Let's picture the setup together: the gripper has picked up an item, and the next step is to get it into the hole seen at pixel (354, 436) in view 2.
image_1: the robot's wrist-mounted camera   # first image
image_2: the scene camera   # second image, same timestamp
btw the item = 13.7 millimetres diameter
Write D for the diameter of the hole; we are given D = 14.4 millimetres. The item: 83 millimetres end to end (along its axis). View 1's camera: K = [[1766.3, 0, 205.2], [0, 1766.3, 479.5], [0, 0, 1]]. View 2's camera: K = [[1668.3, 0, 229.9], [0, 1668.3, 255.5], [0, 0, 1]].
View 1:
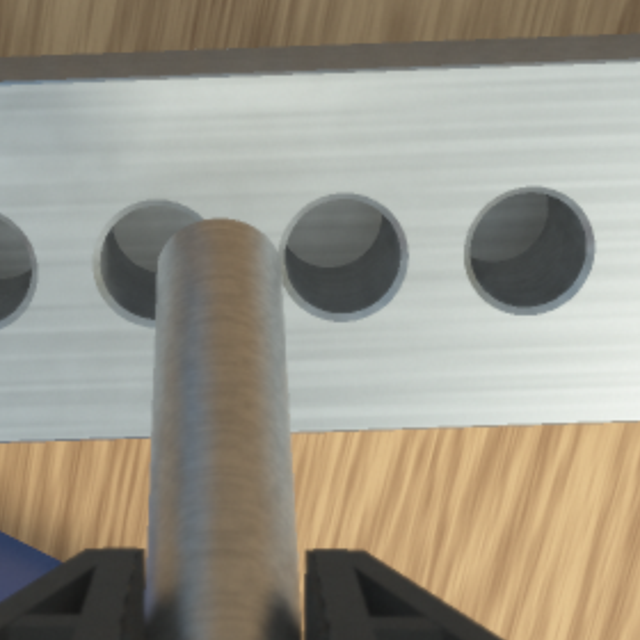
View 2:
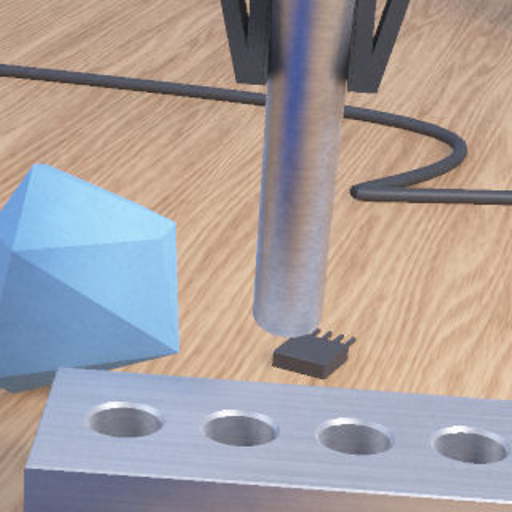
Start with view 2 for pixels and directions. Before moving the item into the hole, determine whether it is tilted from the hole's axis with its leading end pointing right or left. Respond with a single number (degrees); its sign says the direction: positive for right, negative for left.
-1
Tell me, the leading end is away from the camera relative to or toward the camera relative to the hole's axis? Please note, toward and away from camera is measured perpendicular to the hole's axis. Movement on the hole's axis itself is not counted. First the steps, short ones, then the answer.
View 2: leading end at (287, 312), hole at (354, 436)
View 1: leading end at (219, 271), hole at (343, 258)
Let g be the gap along the axis, d the offset away from view 2's camera, and s the offset to the right in view 2
s ≈ -15.4 mm
In view 2 it looks 22.5 mm out along the axis: 0.9 g + 0.44 d + 0.01 s = 22.5
In view 1 it looks -2.9 mm out along the axis: 0.22 g - 0.92 d + 0.33 s = -2.9
Solving: g = 23.6 mm, d = 3.3 mm
Answer: Away
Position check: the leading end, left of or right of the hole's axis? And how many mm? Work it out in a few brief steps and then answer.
Leading end at (287, 312), hole at (354, 436)
Gap along the axis ≈ 23.7 mm
Pushed straight in, it lands at (278, 421)
Its miss has a component of 77.1 px left
Scale that way ≈ 5.02 px/mm
Offset = 77.1 / 5.02 = 15.4 mm
Answer: Left, 15.4 mm
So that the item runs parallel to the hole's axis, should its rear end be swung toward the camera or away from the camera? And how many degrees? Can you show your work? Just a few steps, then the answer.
If it were straight, the item would be seen about 68° from end-on
It's seen about 46° from end-on
Its rear end leans 68 - 46 = 22° toward the camera, so its leading end points away from the camera
Answer: Away, 22°
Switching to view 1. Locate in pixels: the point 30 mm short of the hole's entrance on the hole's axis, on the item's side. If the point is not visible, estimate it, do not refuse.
(361, 316)
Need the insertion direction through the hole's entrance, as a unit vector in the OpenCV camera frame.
[0.01, -0.33, 0.94]
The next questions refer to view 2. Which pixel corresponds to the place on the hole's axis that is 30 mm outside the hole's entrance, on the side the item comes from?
(368, 296)
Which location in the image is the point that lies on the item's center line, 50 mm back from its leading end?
(304, 109)
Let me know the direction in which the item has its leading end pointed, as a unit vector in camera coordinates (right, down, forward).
[-0.04, 0.74, 0.67]
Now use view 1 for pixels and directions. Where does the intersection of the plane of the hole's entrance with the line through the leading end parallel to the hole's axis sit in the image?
(219, 229)
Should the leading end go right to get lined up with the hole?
Yes
